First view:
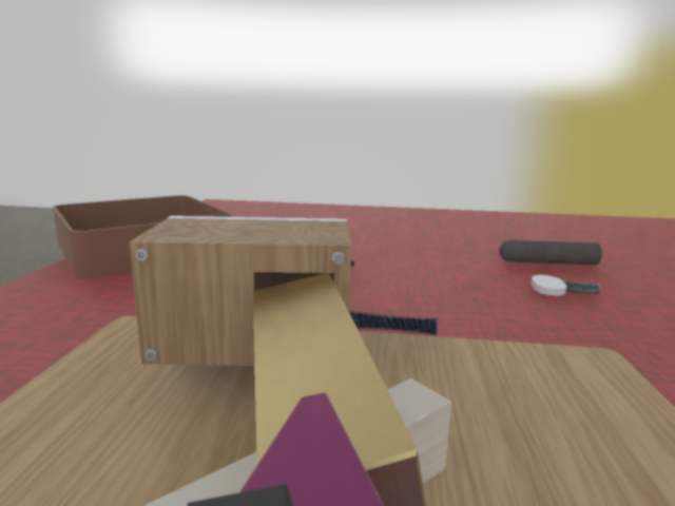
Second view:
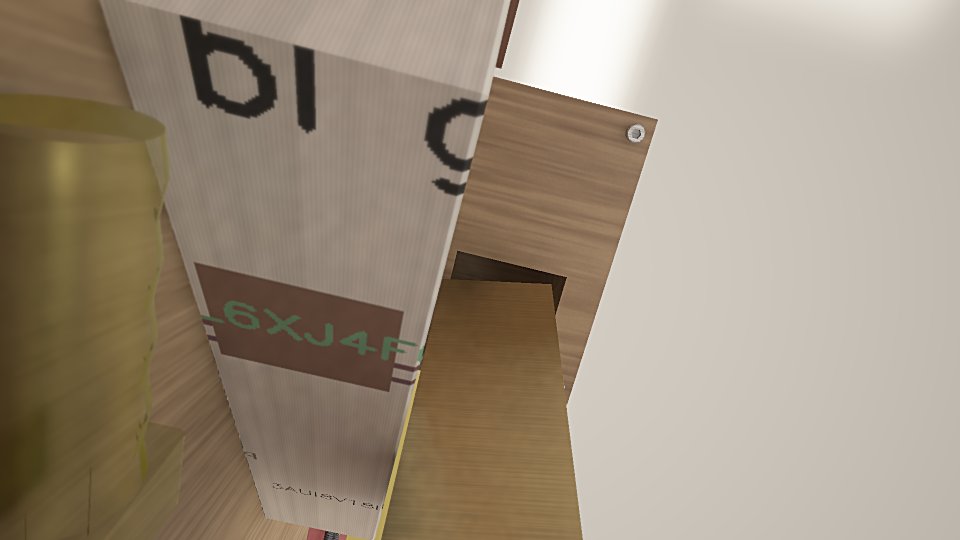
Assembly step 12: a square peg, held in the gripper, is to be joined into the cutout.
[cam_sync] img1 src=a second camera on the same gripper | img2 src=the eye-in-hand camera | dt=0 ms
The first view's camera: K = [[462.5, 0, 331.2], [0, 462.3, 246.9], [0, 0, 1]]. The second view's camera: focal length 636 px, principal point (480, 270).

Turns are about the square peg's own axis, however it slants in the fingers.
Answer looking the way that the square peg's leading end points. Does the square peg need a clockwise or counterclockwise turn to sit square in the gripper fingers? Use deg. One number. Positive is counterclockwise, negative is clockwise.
2
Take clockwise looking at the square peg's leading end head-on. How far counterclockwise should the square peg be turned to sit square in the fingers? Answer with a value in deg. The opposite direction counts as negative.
-2
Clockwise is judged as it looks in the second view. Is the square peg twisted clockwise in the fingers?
Yes
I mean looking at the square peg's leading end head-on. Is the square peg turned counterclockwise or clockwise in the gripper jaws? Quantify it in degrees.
Counterclockwise, 2°
